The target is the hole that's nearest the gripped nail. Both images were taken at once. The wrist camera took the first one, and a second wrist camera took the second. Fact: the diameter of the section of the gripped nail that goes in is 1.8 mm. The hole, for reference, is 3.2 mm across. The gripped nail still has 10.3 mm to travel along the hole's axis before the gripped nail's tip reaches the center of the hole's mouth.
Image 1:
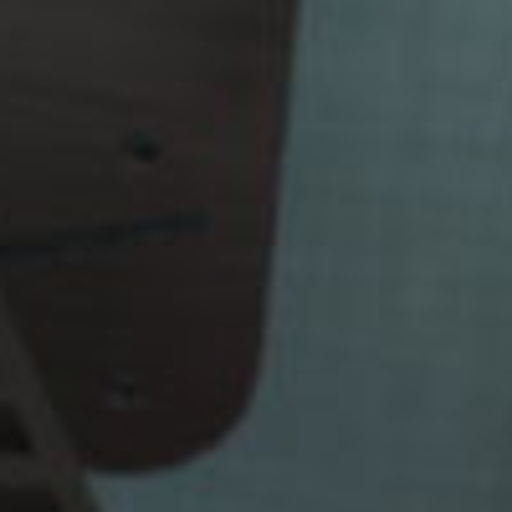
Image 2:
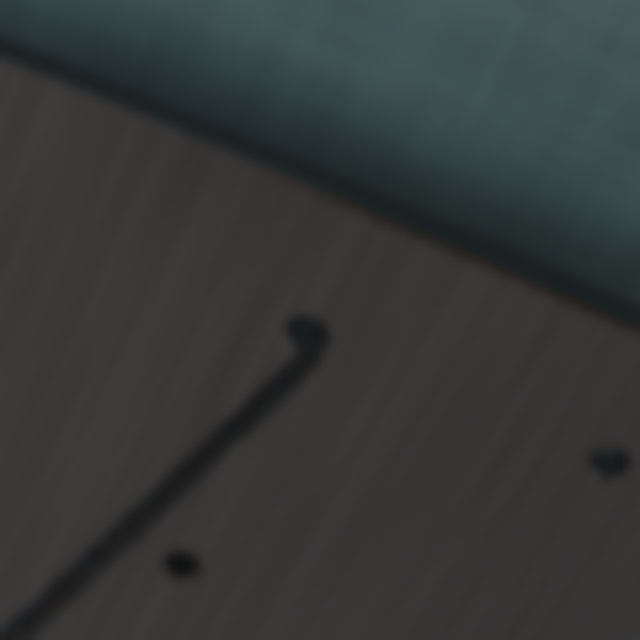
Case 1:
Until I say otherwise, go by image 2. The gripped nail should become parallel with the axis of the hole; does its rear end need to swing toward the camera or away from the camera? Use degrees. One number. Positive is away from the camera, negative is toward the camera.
-9

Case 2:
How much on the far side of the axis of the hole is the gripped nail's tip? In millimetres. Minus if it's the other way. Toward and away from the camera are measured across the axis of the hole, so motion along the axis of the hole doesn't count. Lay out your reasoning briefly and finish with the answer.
Image 2: tip at (331, 336), hole at (305, 335)
Image 1: tip at (209, 220), hole at (139, 149)
Let g be the gap along the axis, d the offset away from image 2's camera, and s the offset to the right in image 2
s ≈ 1.9 mm
In image 2 it looks -0.3 mm out along the axis: 0.57 g + 0.82 d - 0.01 s = -0.3
In image 1 it looks 7.5 mm across the axis (right is positive): -0.87 d + 0.49 s = 7.5
Solving: g = 10.4 mm, d = -7.6 mm
Final answer: -7.6

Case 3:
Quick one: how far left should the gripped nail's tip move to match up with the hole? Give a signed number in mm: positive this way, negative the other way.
1.9

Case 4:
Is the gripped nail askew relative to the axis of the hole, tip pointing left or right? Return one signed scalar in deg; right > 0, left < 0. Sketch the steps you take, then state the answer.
Tip at (331, 336)
30 mm back along its center line: (73, 581)
If it were straight, that would be at (280, 611)
The difference has a component of 212.6 px left
At about 15.85 px/mm, that's 212.6 / 15.85 = 13.4 mm
Its rear end leans asin(13.4 / 30) = 27° that way, so its tip points right
Final answer: 27
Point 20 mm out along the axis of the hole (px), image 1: (93, 263)
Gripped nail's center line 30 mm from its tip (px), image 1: (58, 245)
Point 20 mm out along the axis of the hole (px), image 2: (275, 493)
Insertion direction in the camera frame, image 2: [0.30, -0.57, 0.76]
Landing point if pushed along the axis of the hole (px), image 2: (343, 260)
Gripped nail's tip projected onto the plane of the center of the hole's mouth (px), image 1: (227, 163)

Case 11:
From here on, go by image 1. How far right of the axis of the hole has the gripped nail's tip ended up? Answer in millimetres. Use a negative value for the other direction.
7.5

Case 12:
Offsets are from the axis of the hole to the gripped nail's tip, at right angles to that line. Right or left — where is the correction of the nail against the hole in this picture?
Left

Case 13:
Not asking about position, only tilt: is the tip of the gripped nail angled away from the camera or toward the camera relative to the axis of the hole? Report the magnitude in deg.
Away, 21°

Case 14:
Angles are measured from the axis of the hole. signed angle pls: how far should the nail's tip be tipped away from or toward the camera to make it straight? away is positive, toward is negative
-21°
